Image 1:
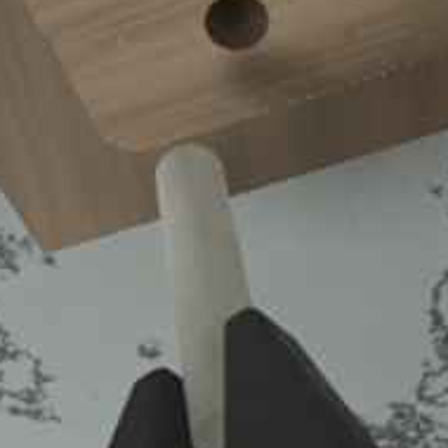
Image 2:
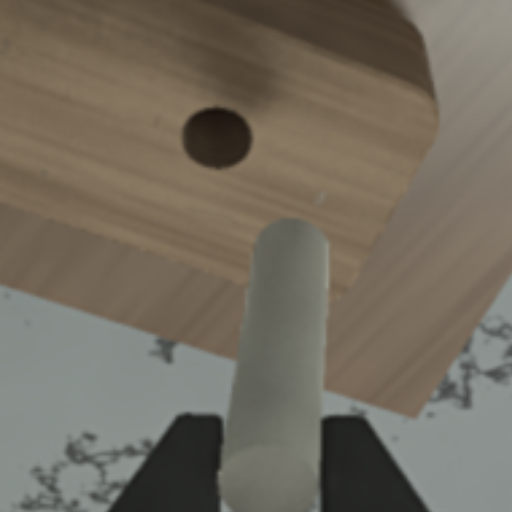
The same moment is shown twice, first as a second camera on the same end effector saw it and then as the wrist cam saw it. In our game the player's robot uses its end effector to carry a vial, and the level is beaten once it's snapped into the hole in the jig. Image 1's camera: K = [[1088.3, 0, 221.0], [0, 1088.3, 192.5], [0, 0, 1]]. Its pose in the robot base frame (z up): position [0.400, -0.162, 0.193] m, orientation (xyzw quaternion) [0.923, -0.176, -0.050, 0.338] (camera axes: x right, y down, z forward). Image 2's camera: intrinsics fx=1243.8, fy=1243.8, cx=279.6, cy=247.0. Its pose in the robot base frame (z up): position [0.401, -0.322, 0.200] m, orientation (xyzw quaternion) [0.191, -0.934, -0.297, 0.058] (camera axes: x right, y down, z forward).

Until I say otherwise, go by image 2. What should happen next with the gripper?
Swing the vial's back end 3° to the right and 6° away from the viewer, pivoting on its tip. Move the vial 10.0 mm to the left. Then push it straight in.
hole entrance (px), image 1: (236, 22)
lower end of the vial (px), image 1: (188, 167)
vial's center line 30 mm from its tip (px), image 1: (218, 341)
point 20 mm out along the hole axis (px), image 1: (242, 101)
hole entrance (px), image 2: (217, 138)
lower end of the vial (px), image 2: (291, 247)
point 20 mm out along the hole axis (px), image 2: (209, 221)
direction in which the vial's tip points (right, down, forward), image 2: [0.06, -0.49, 0.87]
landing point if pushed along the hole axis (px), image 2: (291, 139)
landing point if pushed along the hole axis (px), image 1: (188, 62)
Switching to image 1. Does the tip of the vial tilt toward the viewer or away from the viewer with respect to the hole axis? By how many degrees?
toward, 2°
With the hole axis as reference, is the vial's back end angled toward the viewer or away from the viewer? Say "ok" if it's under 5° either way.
ok
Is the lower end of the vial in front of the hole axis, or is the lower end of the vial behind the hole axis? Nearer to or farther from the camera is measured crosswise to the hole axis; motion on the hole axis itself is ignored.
behind
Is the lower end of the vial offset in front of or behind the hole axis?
behind
